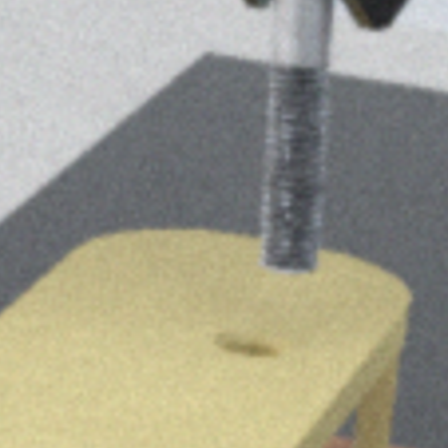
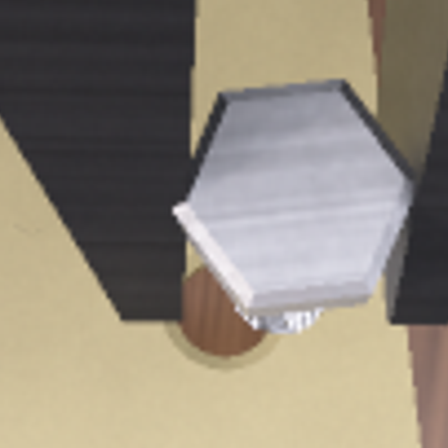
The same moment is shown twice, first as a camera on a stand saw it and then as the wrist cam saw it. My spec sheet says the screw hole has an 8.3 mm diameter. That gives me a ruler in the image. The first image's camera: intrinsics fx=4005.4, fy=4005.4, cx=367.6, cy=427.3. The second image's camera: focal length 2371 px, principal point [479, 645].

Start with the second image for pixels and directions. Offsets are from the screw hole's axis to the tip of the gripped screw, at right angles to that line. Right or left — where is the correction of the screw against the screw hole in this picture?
Left

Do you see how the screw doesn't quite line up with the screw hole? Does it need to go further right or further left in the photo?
It needs to go further left.

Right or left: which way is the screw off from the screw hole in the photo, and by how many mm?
Right, 4 mm

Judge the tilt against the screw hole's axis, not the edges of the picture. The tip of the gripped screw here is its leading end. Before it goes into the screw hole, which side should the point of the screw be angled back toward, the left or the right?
It should be angled back toward the left.

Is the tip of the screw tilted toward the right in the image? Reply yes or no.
yes

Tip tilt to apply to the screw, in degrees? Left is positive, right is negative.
+3°

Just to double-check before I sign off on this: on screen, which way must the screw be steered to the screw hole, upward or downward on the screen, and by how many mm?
Downward, 1 mm

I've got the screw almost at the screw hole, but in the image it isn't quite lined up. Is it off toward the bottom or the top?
top
